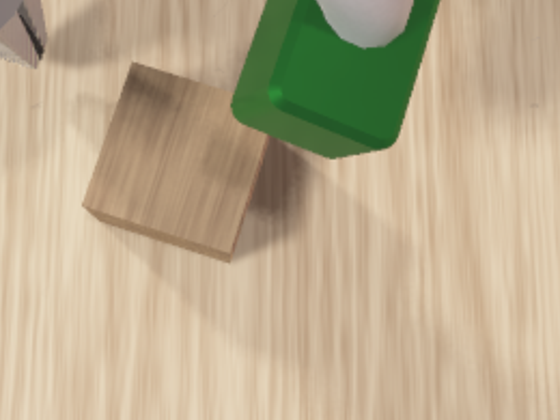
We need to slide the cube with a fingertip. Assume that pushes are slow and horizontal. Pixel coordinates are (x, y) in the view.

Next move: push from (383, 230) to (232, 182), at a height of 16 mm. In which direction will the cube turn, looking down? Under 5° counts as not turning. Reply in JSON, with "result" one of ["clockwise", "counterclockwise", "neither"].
{"result": "neither"}
